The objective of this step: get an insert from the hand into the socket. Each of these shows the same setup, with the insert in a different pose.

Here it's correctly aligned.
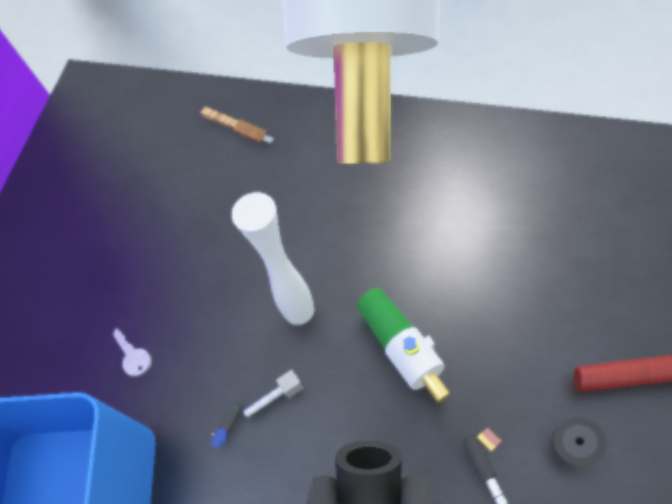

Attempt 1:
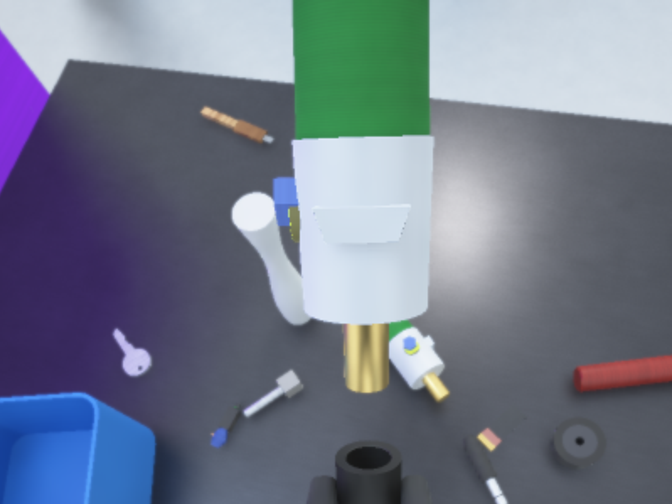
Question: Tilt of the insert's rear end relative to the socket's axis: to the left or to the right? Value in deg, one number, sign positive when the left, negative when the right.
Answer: 0.1
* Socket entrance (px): x=368, y=456

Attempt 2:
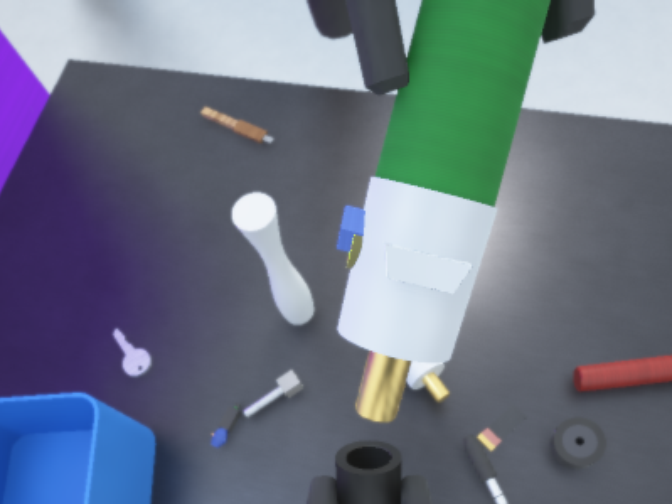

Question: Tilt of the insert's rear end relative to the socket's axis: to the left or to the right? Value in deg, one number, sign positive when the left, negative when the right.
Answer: -14.4
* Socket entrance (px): x=368, y=456

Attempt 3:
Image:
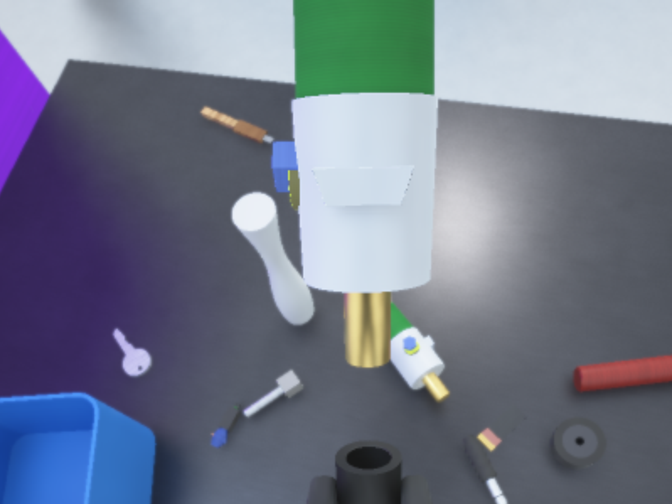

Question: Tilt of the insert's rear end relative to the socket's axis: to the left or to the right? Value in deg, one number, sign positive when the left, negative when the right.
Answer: -0.1
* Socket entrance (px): x=368, y=456

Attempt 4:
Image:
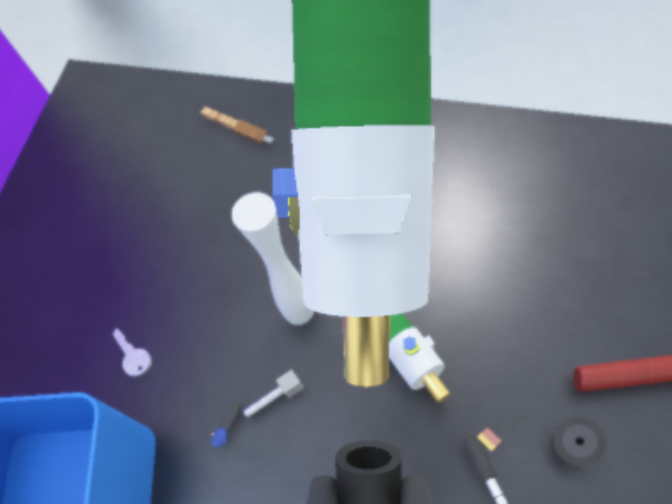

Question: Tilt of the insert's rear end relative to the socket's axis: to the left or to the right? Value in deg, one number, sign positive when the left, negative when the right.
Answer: 0.0
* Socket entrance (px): x=368, y=456

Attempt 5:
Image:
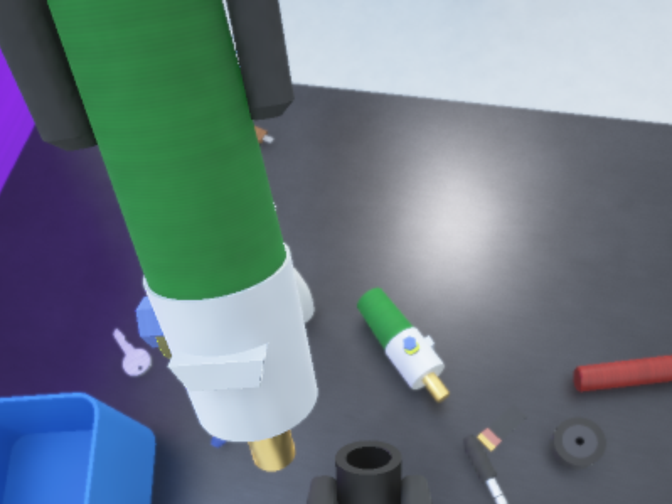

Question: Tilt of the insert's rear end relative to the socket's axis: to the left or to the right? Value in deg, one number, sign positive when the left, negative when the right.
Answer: 6.0
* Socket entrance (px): x=368, y=456

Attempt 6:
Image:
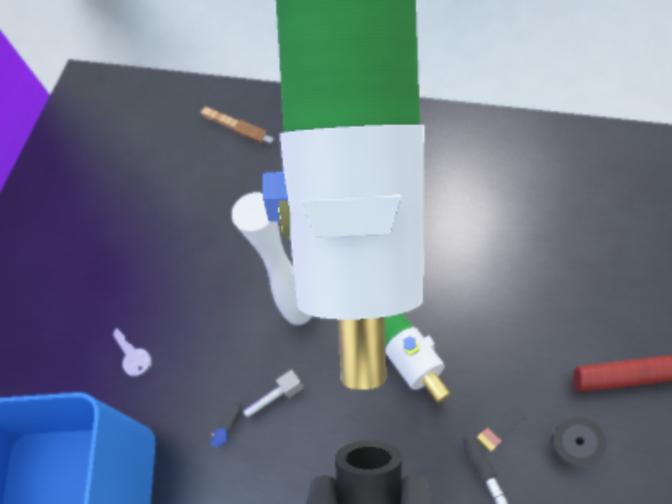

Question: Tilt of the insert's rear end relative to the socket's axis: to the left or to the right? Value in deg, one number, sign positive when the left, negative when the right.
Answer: 1.6
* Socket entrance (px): x=368, y=456

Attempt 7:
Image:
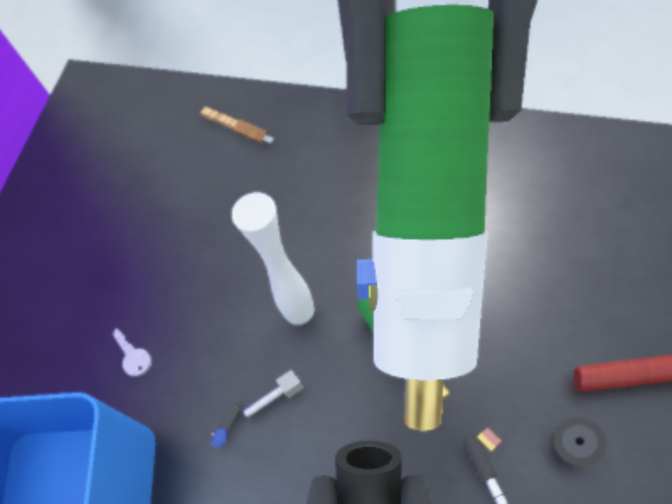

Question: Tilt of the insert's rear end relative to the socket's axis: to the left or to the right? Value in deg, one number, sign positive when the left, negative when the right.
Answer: 0.0
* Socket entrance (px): x=368, y=456
